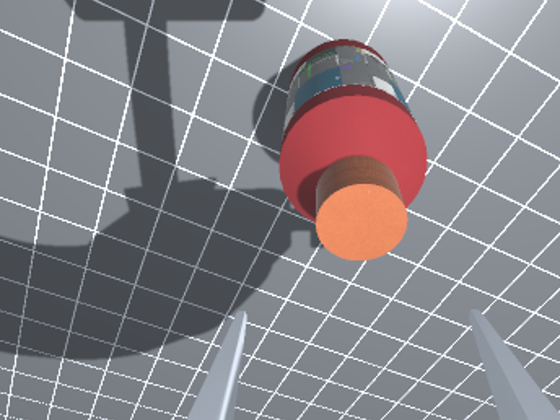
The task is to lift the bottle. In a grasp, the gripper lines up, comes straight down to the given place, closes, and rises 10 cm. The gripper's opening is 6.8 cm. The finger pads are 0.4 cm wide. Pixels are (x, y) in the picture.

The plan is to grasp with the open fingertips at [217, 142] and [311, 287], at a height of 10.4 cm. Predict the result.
The fingers miss it, and close on air.
